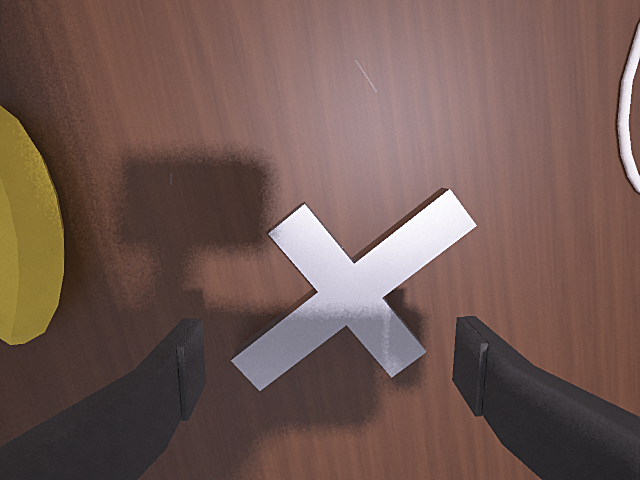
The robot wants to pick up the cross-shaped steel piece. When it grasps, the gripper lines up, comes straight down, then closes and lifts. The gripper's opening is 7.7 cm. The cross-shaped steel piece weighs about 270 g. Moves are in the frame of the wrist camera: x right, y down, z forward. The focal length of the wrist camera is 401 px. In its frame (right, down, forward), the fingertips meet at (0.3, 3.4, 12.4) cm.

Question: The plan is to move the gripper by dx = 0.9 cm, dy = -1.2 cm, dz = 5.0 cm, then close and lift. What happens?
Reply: It's held firmly, and lifts cleanly.
